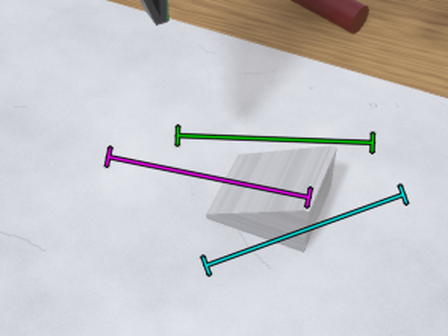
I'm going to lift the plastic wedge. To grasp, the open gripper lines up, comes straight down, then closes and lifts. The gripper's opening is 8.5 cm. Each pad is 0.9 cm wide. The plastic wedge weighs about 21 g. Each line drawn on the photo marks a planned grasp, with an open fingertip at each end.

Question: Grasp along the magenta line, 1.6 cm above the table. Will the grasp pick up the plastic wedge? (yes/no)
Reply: no
